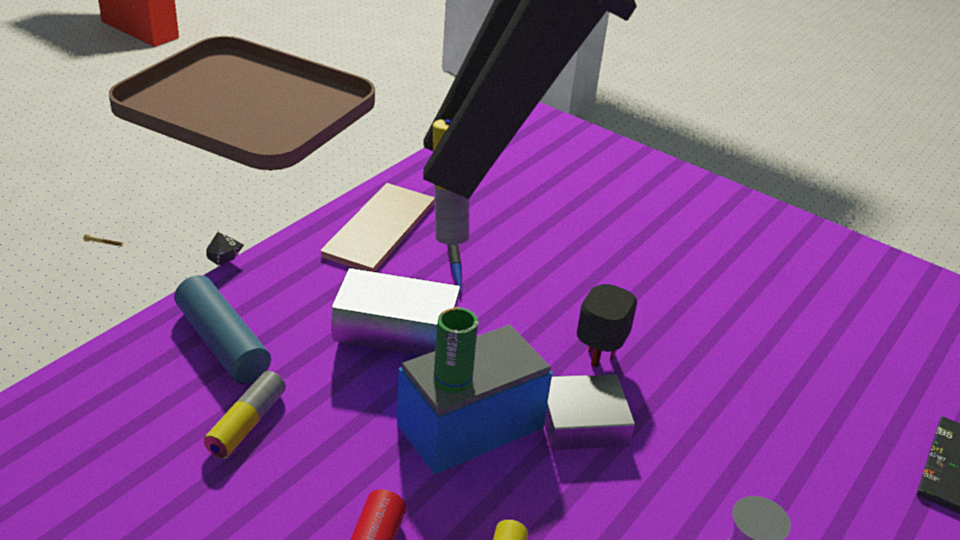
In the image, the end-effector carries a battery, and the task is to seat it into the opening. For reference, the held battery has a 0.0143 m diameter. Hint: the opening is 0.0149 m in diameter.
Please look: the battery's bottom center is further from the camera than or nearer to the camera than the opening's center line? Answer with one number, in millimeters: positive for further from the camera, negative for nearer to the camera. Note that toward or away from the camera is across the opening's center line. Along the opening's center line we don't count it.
0.6

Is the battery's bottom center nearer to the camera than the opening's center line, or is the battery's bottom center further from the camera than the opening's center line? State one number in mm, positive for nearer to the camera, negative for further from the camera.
-0.6

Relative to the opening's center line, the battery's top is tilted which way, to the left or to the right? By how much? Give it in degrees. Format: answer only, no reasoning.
Left, 5 deg

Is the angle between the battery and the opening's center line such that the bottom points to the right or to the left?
Right

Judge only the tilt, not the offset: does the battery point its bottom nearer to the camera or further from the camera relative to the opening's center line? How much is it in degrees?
Nearer, 11 deg

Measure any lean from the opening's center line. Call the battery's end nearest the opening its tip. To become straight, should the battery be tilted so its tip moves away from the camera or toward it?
It should be tilted so its tip moves away from the camera.

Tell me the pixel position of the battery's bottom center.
(452, 238)

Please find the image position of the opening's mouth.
(457, 319)

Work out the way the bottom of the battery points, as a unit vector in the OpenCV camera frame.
[0.00, 0.90, 0.44]

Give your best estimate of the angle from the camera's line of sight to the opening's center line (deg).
50 deg

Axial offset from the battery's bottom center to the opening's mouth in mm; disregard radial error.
43.8 mm

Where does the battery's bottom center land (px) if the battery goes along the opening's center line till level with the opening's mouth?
(446, 318)

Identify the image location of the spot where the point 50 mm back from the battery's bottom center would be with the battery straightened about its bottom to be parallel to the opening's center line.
(460, 133)

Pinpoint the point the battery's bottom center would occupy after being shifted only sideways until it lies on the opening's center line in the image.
(464, 240)
